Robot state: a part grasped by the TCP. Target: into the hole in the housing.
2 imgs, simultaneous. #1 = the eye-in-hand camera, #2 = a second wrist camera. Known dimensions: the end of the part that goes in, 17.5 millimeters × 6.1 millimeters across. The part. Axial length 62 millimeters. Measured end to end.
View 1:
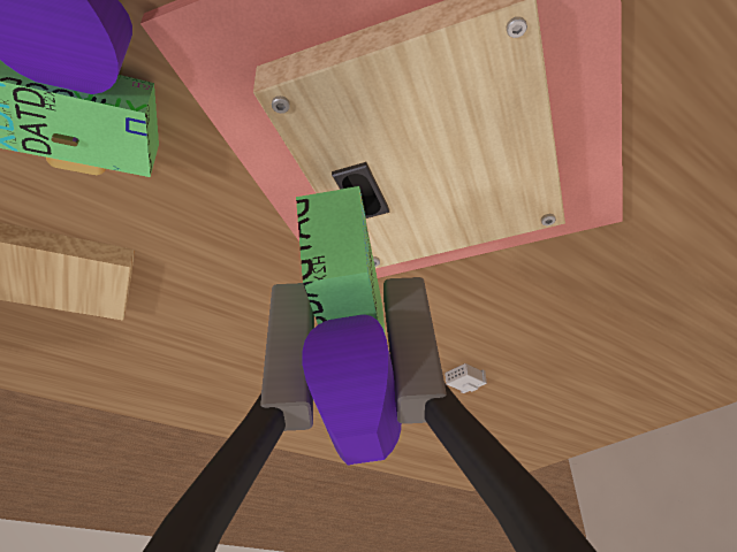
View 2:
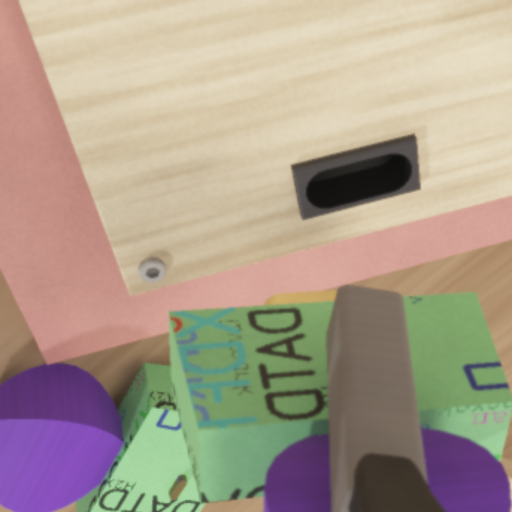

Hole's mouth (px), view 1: (361, 195)
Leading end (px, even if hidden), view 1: (342, 233)
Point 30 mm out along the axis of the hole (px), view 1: (364, 271)
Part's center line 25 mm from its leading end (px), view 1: (348, 306)
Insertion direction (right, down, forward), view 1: [-0.03, -0.81, 0.59]
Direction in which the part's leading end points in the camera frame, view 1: [-0.09, -0.76, 0.64]
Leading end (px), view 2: (314, 305)
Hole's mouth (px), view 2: (359, 181)
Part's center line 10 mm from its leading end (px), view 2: (326, 345)
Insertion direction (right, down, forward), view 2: [-0.28, -0.68, 0.67]
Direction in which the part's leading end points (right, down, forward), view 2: [-0.23, -0.64, 0.74]
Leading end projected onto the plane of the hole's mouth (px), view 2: (277, 205)
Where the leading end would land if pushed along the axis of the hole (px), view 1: (341, 163)

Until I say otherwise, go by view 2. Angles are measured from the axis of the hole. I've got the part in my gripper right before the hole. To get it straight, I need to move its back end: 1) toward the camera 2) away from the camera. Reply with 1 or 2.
2

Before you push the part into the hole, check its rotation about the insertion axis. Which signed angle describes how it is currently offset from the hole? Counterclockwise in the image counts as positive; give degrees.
-12°

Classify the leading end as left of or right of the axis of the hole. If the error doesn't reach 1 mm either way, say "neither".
Left

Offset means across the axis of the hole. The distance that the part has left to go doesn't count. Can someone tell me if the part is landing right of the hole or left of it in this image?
It's landing left of it.

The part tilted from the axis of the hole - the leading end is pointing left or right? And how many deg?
2° right

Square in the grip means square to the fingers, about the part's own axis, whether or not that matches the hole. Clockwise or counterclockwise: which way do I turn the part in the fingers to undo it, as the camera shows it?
clockwise

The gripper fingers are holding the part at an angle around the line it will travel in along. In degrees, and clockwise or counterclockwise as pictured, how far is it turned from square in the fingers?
7 degrees, counterclockwise

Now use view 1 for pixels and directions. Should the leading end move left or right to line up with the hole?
Right

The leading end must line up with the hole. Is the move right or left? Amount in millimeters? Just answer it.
6 mm right
